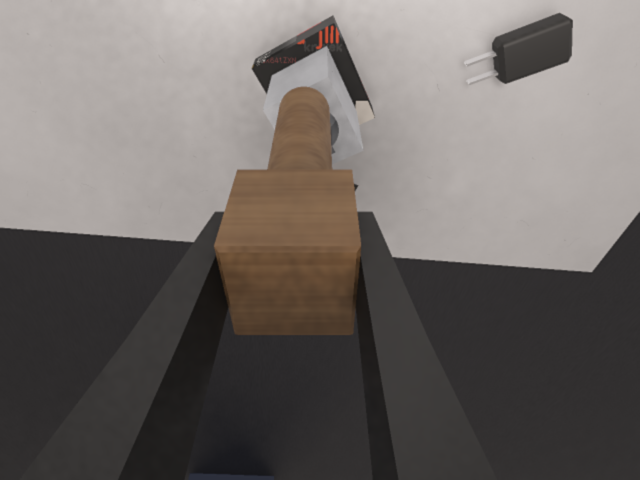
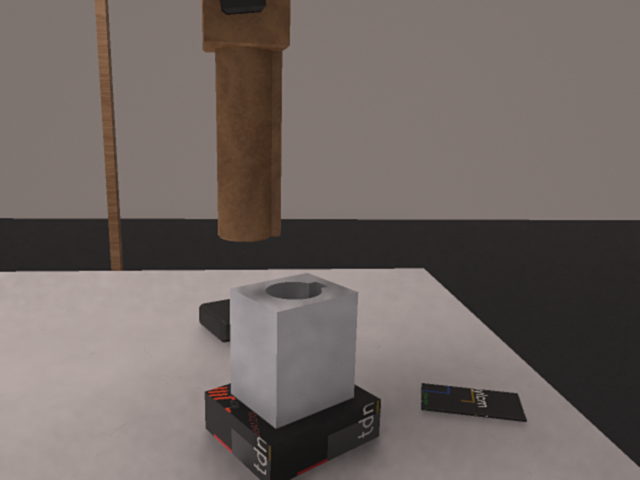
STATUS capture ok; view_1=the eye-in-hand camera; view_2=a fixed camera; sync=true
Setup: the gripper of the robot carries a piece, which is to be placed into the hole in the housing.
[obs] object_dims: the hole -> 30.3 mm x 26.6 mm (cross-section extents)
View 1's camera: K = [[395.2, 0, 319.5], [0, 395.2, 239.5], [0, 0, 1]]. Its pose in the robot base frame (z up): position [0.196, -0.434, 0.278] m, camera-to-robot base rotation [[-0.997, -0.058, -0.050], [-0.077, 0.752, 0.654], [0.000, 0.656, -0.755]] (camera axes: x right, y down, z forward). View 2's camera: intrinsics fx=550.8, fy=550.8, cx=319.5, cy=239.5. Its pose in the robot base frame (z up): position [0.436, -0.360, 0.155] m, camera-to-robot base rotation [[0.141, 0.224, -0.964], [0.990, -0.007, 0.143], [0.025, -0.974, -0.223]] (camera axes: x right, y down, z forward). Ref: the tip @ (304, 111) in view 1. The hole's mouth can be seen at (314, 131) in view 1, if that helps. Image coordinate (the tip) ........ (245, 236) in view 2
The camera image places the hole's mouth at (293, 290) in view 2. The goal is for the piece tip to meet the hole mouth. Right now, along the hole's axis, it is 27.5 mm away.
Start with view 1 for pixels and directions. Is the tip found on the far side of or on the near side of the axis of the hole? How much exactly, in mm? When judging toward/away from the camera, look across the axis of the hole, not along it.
23 mm to the near side
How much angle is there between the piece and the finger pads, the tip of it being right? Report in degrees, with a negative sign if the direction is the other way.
0.0
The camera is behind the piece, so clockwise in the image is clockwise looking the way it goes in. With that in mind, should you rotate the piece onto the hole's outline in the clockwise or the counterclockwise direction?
Rotate it in the counterclockwise direction.
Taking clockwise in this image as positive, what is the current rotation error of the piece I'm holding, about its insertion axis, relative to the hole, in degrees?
+26.7°
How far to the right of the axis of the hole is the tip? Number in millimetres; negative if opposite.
-6
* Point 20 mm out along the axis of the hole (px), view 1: (314, 148)
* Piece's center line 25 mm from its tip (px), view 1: (302, 136)
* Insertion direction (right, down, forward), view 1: [0.00, -0.66, 0.75]
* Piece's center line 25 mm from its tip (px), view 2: (244, 179)
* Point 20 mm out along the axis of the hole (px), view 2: (294, 248)
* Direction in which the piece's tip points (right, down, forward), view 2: [-0.02, 0.97, 0.22]
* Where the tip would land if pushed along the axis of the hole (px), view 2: (245, 295)
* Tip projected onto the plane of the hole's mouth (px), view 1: (306, 89)
